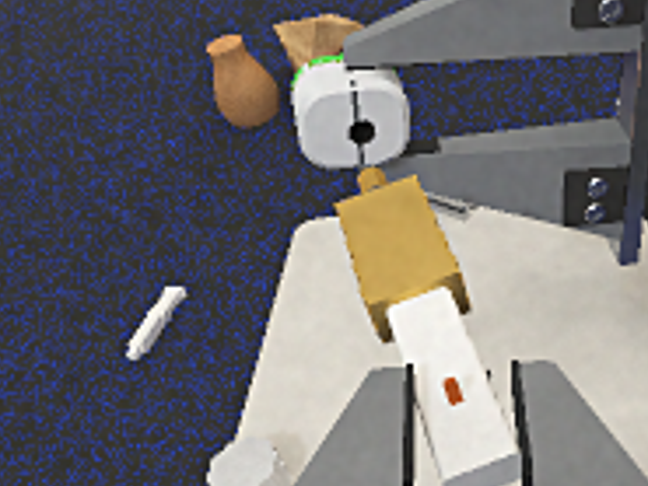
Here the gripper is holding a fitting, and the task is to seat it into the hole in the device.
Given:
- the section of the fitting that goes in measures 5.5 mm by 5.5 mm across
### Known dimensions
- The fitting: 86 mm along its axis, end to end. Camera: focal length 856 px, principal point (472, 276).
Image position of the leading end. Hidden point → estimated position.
(371, 179)

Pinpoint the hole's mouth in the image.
(361, 132)

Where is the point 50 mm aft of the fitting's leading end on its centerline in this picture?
(424, 318)

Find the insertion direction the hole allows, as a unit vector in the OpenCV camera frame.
[-0.23, -0.59, 0.78]

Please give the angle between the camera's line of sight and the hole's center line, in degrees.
28°

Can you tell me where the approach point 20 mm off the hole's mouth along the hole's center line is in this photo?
(374, 174)

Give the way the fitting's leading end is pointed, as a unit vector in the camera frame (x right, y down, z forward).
[-0.27, -0.54, 0.80]

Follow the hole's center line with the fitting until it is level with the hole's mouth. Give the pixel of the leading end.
(354, 121)

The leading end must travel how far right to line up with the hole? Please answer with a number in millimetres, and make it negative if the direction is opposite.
1

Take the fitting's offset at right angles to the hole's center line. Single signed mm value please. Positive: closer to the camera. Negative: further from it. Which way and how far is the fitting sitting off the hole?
3

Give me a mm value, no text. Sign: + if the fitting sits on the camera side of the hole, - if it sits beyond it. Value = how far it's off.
3

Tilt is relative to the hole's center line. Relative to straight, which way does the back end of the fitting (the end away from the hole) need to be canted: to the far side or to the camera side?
Far side

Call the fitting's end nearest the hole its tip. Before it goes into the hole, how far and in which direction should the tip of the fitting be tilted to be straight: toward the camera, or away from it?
2° toward the camera

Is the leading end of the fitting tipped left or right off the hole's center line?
Left
